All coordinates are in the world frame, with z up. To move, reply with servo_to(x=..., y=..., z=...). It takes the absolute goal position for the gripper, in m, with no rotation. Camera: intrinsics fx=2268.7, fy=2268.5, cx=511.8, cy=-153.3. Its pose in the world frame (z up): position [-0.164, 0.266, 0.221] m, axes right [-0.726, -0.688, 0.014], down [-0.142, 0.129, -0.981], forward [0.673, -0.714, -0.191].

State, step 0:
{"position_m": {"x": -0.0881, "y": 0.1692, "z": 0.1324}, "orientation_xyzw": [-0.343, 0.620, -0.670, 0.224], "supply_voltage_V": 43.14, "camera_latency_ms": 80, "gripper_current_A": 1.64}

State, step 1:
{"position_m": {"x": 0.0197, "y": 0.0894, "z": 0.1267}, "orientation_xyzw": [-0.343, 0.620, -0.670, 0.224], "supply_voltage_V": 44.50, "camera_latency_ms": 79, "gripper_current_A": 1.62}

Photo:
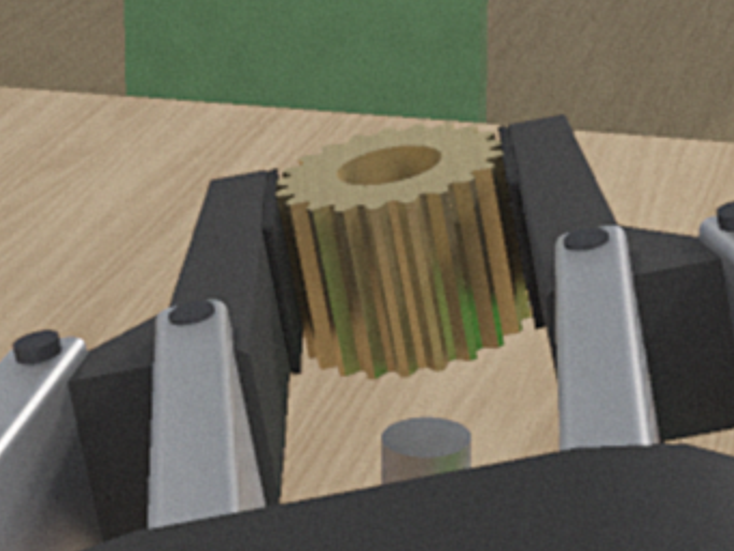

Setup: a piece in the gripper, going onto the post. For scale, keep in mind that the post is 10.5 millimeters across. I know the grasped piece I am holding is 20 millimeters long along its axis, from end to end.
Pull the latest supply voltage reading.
44.50 V
